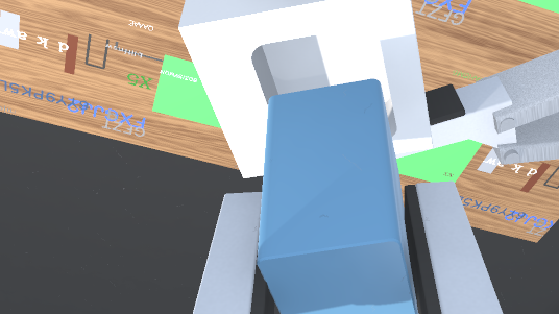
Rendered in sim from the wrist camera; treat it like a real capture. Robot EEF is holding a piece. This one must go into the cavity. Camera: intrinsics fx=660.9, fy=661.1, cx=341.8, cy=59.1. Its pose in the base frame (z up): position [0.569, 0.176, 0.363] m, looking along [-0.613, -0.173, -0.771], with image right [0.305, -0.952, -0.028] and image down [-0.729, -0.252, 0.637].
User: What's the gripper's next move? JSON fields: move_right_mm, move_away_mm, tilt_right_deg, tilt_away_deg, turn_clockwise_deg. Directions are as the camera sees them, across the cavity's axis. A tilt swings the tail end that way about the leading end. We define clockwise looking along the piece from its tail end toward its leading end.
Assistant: {"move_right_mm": -1.9, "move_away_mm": -0.5, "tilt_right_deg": 0, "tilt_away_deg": 0, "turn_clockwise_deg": 0}

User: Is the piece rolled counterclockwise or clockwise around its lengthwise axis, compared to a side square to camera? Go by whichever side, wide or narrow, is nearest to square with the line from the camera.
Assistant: counterclockwise

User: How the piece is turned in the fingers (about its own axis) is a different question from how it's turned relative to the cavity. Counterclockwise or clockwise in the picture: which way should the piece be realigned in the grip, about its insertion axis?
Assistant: clockwise

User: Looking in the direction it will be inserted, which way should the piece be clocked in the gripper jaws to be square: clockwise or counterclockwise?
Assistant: Clockwise

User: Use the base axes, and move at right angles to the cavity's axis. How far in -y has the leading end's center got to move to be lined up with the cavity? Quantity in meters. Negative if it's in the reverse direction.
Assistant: -0.0019

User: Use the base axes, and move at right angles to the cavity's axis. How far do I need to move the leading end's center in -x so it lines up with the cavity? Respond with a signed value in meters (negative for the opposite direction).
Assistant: 0.0002

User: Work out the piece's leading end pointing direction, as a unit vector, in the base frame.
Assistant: [-0.03, 0.06, -1.00]

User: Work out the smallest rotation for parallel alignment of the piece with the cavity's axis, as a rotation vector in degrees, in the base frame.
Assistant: [0, 0, 0]

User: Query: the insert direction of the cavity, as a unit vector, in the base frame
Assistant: [-0.03, 0.06, -1.00]

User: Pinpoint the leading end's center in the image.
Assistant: (337, 137)

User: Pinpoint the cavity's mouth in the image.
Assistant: (327, 95)

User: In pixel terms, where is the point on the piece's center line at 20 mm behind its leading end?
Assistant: (340, 205)

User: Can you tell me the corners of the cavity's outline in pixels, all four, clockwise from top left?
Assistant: (246, 47), (376, 23), (399, 138), (286, 157)

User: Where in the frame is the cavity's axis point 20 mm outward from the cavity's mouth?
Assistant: (329, 154)

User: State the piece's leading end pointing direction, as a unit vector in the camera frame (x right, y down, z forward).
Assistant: [-0.04, -0.63, 0.78]

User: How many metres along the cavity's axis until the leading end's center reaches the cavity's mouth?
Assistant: 0.0143 m

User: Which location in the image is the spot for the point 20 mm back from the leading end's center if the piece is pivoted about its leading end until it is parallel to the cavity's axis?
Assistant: (340, 205)

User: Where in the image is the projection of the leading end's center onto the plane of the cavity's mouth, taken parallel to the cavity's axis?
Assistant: (335, 97)
